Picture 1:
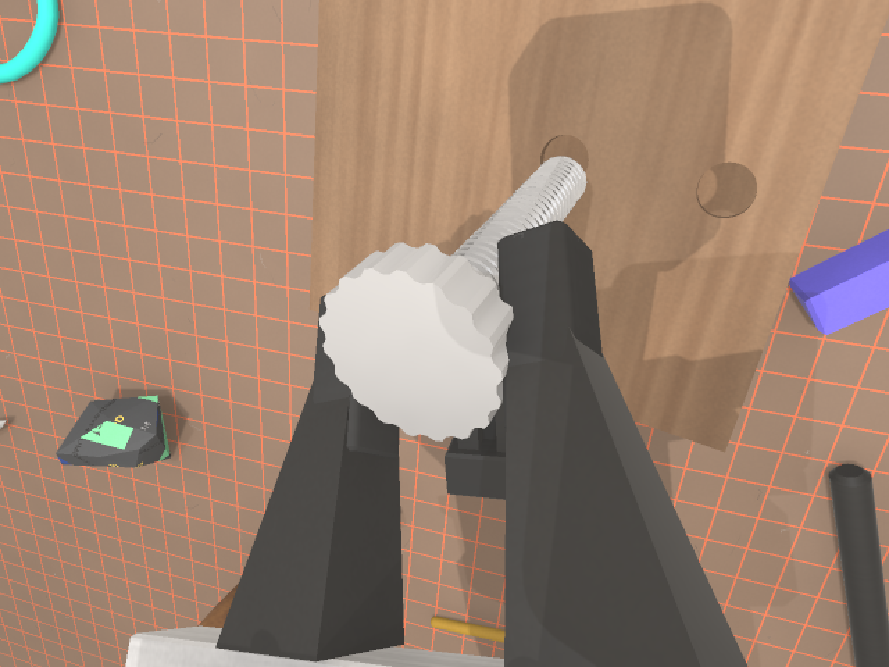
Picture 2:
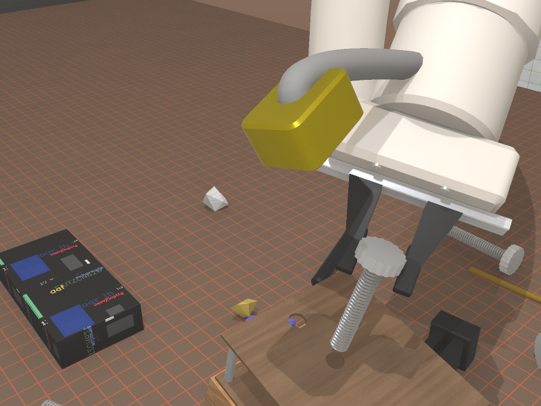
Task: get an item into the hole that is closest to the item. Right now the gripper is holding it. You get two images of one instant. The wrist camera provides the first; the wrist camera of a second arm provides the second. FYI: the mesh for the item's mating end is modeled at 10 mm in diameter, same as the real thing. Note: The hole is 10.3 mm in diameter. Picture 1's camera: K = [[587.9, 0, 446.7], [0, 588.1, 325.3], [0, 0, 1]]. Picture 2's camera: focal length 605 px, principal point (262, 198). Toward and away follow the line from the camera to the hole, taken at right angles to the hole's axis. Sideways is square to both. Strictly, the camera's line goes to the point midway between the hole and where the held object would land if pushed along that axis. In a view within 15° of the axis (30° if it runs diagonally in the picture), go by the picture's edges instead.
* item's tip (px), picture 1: (562, 180)
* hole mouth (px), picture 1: (563, 160)
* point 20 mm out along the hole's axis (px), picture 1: (531, 168)
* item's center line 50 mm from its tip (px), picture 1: (452, 306)
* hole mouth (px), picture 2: (335, 360)
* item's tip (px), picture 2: (338, 345)
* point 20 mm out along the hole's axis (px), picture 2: (343, 337)
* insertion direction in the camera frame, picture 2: [-0.13, 0.76, 0.63]
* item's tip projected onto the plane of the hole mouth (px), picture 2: (335, 354)
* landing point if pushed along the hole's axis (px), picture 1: (573, 176)
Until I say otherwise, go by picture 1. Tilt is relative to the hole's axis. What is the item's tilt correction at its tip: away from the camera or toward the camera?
The tip needs 3° away from the camera.
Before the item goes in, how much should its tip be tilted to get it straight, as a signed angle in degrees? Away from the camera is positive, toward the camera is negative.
+3°
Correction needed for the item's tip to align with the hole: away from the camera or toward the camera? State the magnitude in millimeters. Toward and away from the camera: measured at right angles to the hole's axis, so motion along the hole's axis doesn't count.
away, 1.3 mm
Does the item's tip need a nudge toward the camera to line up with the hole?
no
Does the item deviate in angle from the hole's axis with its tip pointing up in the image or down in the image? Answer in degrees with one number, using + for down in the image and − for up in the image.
-13
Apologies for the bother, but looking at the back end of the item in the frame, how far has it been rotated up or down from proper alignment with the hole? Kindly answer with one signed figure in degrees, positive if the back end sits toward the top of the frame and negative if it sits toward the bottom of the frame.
-13°
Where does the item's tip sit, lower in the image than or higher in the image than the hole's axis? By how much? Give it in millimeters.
lower, 3.6 mm
